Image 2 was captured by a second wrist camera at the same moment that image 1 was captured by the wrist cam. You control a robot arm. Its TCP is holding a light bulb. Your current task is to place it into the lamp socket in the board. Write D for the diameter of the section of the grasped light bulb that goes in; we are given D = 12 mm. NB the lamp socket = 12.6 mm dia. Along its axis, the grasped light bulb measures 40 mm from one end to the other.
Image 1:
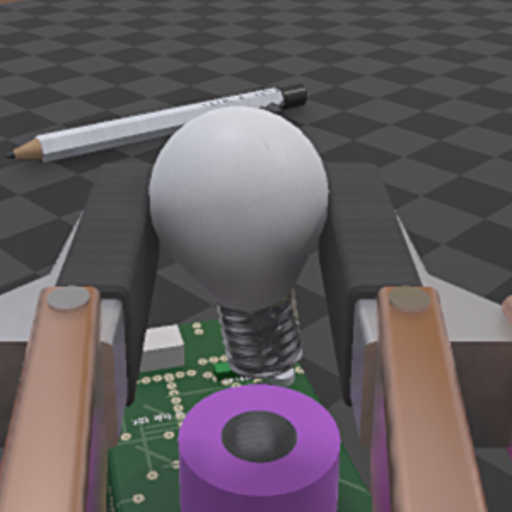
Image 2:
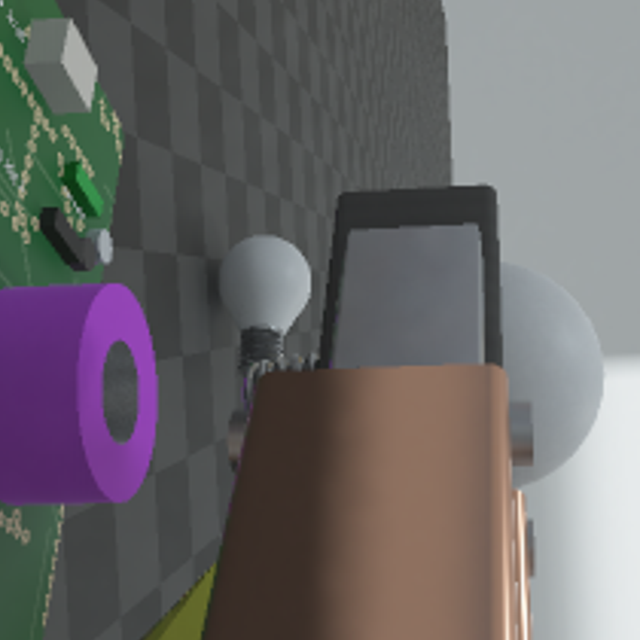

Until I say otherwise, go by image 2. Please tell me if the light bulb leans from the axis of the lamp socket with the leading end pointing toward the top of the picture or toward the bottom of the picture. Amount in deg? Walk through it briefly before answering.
Leading end at [259, 411]
30 mm back along its center line: [512, 372]
If it were straight, that would be at [517, 403]
The difference has a component of 31.0 px toward the top of the picture
At about 8.84 px/mm, that's 31.0 / 8.84 = 3.5 mm
Its tail end leans asin(3.5 / 30) = 7° that way, so its leading end points toward the bottom of the picture
=> down, 7°

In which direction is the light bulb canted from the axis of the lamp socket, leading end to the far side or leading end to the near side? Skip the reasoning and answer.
far side

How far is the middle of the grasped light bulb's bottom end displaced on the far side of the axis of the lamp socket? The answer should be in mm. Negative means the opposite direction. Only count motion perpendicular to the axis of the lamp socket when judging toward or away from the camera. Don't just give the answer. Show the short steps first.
Image 2: leading end at [259, 411], lamp socket at [121, 392]
Image 1: leading end at [265, 357], lamp socket at [259, 435]
Let g be the gap along the axis, d the offset away from image 2's camera, and s the offset downward in image 2
s ≈ 2.8 mm
In image 2 it looks 15.6 mm out along the axis: 0.94 g + 0.35 d = 15.6
In image 1 it looks 0.8 mm across the axis (right is positive): 0.75 d + 0.66 s = 0.8
Solving: g = 17.1 mm, d = -1.4 mm
=> -1.4

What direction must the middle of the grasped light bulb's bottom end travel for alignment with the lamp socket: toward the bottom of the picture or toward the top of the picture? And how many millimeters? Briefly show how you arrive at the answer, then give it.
Leading end at [259, 411], lamp socket at [121, 392]
Gap along the axis ≈ 17.2 mm
Pushed straight in, it lands at [117, 416]
Its miss has a component of 23.8 px toward the bottom of the picture
Scale that way ≈ 8.38 px/mm
Offset = 23.8 / 8.38 = 2.8 mm
=> up, 2.8 mm
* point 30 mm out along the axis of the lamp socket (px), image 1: [260, 273]
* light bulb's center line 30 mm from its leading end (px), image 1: [235, 177]
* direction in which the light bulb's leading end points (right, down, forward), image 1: [0.15, 0.94, 0.30]
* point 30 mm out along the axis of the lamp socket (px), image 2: [368, 383]
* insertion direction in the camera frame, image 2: [-0.99, 0.04, 0.09]
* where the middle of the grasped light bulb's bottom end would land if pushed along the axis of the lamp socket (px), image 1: [264, 448]

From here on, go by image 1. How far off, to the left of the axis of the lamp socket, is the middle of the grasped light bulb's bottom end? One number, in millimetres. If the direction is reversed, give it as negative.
-0.8

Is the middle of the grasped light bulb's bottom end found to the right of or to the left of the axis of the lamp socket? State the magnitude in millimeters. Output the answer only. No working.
right, 0.8 mm
